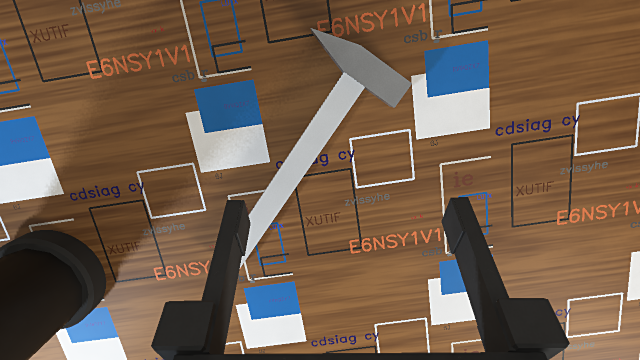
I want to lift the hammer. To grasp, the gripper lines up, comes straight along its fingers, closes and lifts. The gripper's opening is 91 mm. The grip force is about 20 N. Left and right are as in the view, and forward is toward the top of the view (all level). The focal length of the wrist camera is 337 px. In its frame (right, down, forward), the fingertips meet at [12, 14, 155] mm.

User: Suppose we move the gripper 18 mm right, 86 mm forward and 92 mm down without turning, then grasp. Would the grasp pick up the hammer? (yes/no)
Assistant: no

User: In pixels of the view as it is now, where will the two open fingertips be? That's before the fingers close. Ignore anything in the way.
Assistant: [297, 39] and [436, 36]

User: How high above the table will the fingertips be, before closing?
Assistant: 32 mm

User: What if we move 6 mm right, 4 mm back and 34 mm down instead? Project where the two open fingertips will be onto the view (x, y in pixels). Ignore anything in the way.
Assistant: [271, 196] and [434, 194]

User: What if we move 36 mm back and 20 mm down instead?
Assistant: [259, 260] and [426, 258]

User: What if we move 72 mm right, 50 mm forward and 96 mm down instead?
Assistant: [377, 95] and [509, 93]

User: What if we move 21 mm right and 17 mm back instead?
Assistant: [293, 246] and [486, 244]
